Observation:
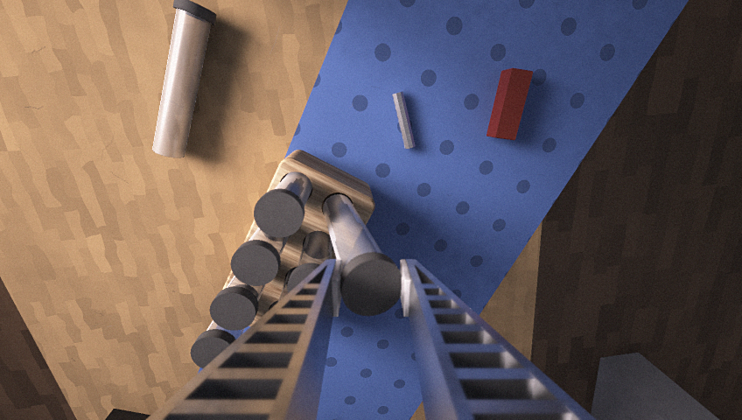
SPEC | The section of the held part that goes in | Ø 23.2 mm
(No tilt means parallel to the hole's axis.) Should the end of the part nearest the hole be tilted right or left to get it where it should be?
right
